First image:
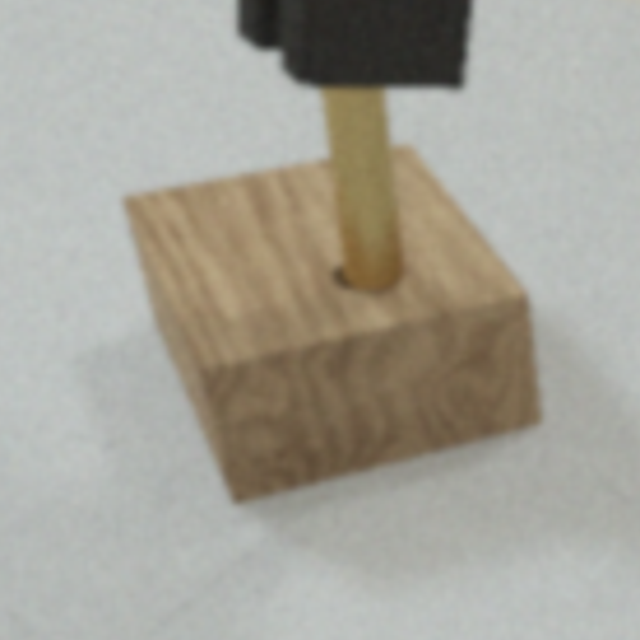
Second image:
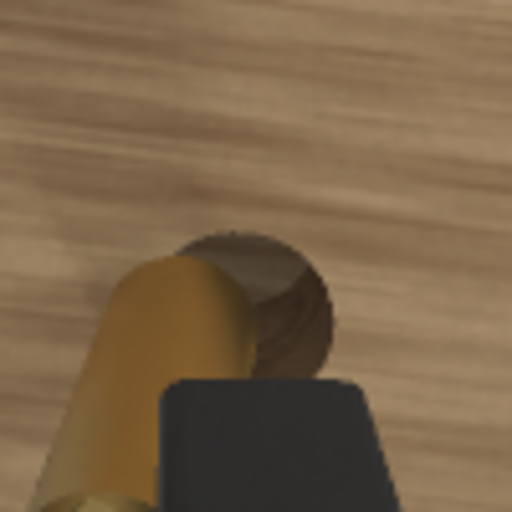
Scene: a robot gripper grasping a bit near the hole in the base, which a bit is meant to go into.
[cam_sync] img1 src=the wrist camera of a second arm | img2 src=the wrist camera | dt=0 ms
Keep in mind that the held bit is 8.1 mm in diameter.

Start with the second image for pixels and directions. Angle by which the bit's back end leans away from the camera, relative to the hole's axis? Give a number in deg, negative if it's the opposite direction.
+1
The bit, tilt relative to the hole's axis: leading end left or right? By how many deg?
6 degrees right
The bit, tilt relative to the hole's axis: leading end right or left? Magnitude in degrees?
6 degrees right
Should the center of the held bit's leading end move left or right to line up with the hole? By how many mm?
2.9 mm right
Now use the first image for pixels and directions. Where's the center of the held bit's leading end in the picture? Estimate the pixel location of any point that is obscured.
[375, 279]
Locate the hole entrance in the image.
[368, 273]
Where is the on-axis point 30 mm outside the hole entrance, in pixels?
[332, 66]
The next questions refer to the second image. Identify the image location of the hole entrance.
[237, 324]
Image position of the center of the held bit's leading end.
[182, 324]
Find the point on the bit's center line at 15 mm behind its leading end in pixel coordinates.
[148, 434]
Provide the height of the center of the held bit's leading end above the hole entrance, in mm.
0.5
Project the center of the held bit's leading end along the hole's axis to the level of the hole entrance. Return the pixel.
[182, 321]
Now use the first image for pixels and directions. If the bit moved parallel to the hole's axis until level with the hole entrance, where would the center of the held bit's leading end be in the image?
[375, 282]
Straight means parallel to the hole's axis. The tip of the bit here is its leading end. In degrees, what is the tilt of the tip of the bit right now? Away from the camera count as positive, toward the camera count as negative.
+5°
